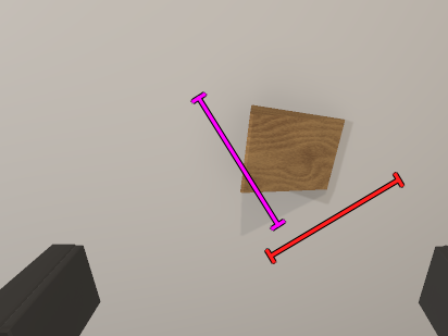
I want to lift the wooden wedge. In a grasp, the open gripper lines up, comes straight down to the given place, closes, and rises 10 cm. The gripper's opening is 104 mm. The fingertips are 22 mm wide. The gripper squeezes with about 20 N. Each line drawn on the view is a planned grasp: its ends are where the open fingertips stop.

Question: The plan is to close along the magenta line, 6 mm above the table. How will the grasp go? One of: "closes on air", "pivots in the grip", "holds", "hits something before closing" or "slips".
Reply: slips
